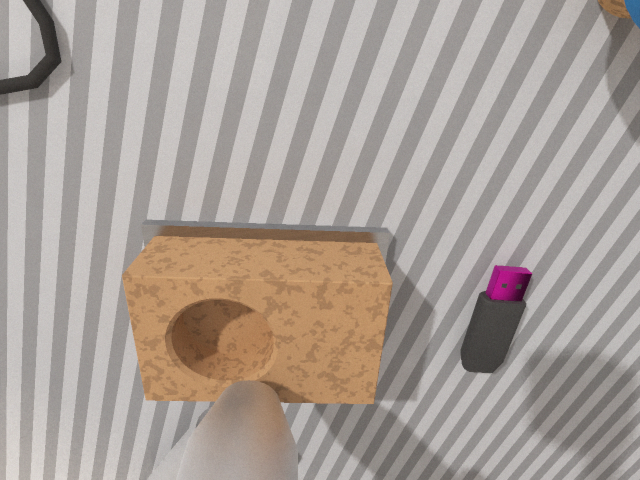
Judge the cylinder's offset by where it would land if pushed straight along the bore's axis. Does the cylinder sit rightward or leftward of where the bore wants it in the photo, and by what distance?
Rightward, 11.8 mm
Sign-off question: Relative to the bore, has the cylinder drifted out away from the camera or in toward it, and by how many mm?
Out away from the camera, 16.0 mm
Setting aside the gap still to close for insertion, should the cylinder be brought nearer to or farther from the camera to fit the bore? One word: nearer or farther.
nearer
